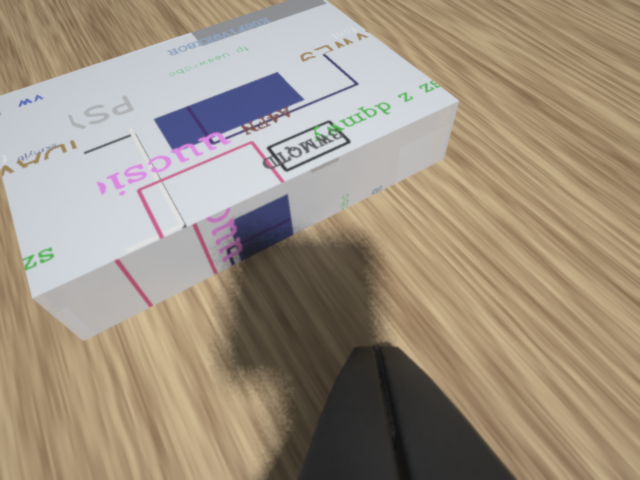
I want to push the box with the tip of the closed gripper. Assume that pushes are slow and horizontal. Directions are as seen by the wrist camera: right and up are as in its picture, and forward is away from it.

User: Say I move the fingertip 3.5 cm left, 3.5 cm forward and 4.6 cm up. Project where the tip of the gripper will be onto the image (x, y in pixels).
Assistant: (257, 186)

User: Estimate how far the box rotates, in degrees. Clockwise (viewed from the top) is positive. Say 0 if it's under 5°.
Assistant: 0
